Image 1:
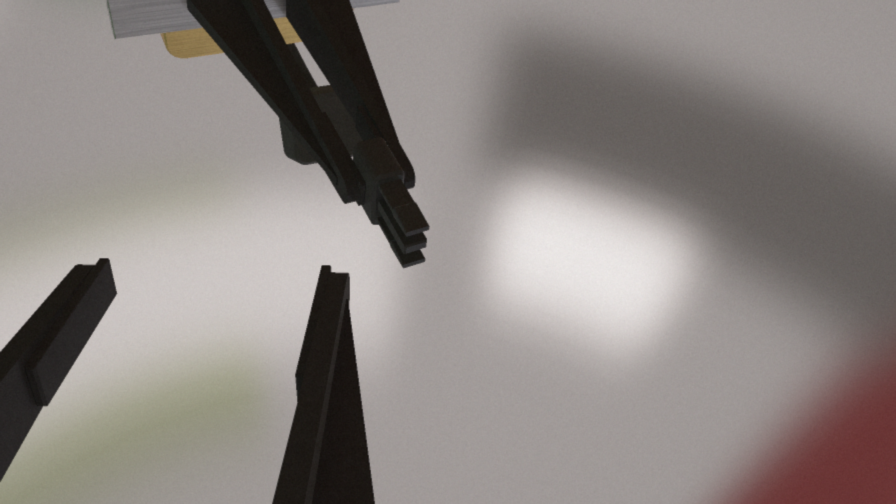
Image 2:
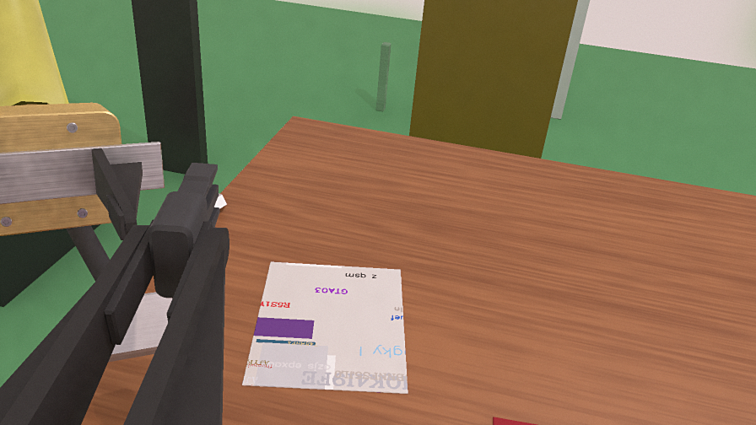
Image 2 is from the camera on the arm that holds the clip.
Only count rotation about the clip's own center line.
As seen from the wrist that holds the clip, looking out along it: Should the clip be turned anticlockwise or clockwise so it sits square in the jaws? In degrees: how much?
3 degrees anticlockwise
